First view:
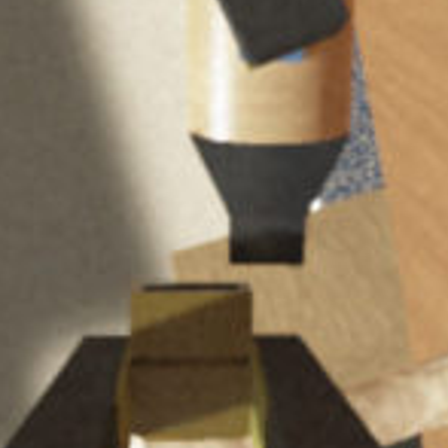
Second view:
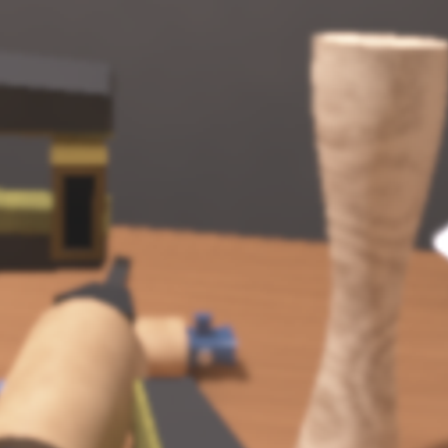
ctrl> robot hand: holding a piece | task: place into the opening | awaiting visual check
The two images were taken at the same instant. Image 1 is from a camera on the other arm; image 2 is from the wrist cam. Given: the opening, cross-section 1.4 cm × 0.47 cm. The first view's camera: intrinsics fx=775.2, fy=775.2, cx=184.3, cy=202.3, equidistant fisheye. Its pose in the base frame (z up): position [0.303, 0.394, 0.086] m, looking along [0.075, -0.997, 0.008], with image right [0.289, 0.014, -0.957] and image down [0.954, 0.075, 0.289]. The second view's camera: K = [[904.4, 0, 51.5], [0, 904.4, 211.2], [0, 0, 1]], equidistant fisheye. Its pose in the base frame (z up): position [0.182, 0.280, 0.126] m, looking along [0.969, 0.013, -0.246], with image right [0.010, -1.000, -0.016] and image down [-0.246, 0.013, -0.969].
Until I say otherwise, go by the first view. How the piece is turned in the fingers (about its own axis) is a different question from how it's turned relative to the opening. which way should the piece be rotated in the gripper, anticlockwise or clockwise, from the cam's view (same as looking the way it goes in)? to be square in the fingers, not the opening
anticlockwise
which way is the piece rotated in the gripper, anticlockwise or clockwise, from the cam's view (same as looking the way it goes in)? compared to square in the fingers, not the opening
clockwise
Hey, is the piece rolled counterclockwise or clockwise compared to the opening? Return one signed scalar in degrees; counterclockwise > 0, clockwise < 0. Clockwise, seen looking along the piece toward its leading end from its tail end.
-5
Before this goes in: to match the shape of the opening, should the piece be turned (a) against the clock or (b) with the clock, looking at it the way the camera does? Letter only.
a
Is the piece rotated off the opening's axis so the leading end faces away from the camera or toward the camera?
away
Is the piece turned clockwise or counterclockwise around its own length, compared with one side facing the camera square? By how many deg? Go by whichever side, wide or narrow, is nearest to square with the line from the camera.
1 deg counterclockwise
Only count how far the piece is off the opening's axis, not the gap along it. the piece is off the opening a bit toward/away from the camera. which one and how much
away, 8 mm
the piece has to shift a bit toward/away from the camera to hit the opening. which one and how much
toward, 8 mm
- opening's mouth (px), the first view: (190, 287)
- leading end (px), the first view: (266, 261)
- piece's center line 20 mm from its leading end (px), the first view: (268, 142)
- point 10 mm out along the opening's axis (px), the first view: (190, 221)
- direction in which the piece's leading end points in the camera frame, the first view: [0.02, 0.94, 0.35]
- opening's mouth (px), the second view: (78, 213)
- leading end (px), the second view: (120, 284)
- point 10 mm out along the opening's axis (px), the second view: (79, 246)
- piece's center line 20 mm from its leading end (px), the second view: (90, 357)
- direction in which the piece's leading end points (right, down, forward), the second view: [0.28, -0.48, 0.83]
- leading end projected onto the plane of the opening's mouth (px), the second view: (119, 275)
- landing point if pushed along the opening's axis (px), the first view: (266, 278)
